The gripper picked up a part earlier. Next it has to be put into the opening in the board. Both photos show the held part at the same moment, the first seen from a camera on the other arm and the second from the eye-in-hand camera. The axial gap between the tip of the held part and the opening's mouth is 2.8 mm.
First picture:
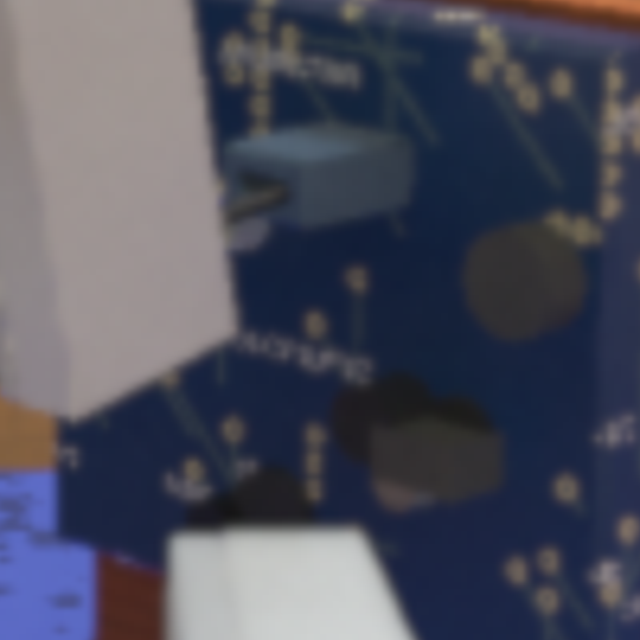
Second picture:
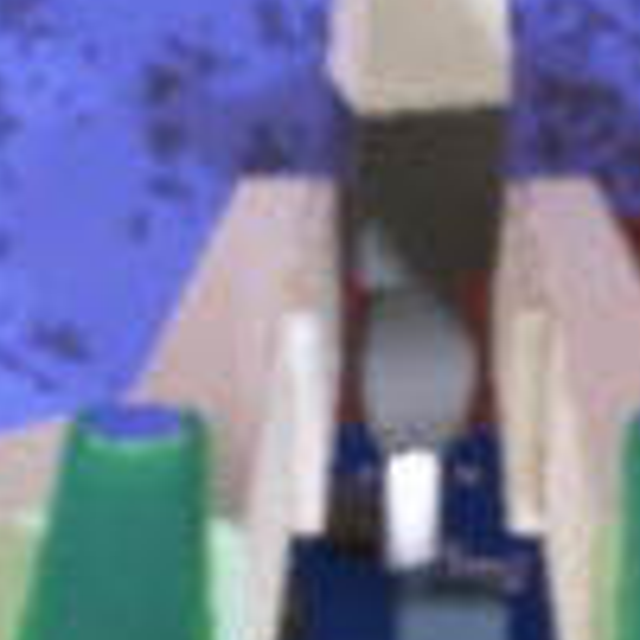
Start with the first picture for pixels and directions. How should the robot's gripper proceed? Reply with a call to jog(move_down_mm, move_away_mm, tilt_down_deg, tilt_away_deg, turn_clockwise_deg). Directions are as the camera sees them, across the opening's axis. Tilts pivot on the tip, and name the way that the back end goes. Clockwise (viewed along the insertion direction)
jog(-0.9, 3.4, -6, -2, 18)
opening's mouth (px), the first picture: [261, 186]
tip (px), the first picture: [269, 197]
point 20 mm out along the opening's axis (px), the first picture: [49, 233]
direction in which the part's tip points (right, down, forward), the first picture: [0.74, -0.28, 0.62]
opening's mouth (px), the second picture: [454, 586]
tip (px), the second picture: [410, 561]
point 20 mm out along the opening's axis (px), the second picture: [459, 381]
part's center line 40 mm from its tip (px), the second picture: [418, 74]
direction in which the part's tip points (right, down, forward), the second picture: [-0.02, 0.96, 0.29]
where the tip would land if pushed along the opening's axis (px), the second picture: [410, 587]
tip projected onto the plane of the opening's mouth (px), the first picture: [297, 191]
